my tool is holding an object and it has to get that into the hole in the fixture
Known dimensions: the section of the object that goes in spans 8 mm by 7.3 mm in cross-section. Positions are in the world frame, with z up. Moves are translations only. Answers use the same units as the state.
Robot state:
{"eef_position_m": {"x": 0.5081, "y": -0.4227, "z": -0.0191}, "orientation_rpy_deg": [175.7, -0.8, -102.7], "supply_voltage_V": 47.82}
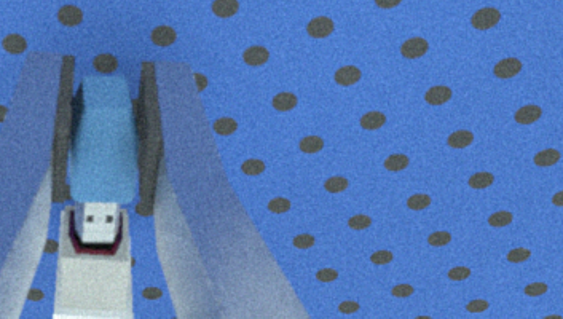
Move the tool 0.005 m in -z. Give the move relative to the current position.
{"x": 0.0000, "y": 0.0000, "z": -0.0050}
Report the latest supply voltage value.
47.82 V
